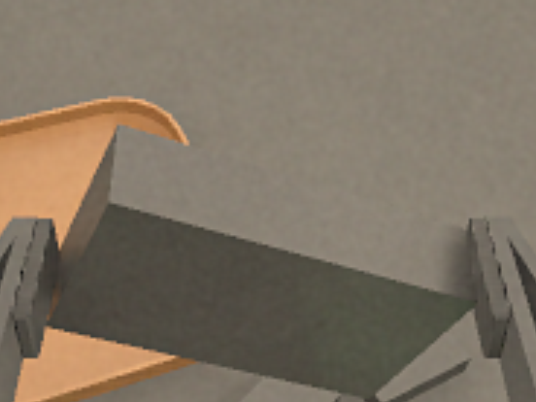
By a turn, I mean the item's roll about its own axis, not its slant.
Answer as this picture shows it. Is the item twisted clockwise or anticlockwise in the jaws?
Clockwise
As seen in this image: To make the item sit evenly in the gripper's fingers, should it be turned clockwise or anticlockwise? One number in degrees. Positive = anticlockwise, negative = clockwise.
24
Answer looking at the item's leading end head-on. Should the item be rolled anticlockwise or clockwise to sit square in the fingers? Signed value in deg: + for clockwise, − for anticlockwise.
24
